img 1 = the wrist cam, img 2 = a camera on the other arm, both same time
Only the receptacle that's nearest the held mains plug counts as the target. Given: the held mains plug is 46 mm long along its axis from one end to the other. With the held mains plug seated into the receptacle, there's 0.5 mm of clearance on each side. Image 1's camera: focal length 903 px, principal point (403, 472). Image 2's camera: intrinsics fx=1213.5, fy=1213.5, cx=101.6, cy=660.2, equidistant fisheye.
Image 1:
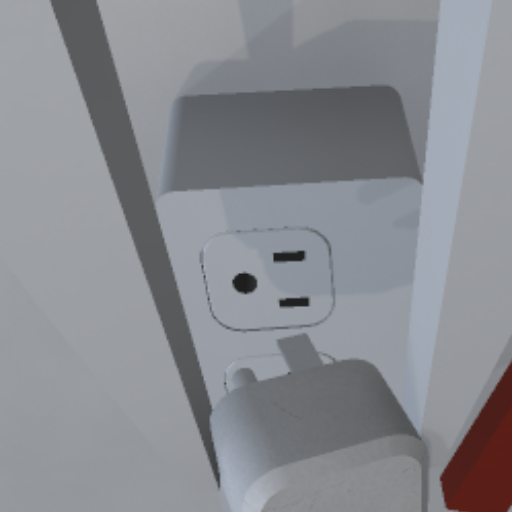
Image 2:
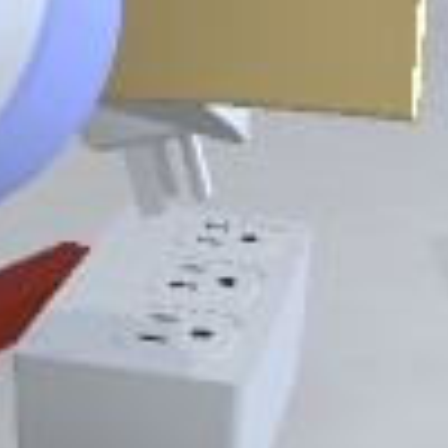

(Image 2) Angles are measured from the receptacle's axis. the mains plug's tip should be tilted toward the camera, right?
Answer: no

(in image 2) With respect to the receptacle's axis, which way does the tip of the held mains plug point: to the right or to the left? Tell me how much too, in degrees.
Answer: right, 16°

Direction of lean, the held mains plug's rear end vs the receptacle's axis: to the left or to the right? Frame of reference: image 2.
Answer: left

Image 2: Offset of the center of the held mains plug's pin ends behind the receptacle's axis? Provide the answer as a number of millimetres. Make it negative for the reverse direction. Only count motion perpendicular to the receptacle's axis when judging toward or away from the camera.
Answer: -2.3

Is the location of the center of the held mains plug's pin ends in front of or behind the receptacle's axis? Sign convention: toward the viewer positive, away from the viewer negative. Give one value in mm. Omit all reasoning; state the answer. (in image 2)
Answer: 2.3
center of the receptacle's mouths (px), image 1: (270, 281)
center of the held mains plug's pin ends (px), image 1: (270, 368)
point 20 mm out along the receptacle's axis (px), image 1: (271, 333)
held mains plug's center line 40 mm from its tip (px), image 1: (334, 499)
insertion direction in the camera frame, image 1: [-0.11, -0.71, 0.69]
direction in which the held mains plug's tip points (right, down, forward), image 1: [-0.38, -0.66, 0.65]
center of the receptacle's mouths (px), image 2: (178, 330)
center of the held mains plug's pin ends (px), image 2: (181, 202)
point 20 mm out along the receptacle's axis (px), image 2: (181, 257)
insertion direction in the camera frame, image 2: [0.00, 0.75, 0.66]
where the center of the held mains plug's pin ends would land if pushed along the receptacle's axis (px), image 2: (176, 334)
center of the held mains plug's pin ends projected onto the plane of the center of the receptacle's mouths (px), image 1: (268, 272)
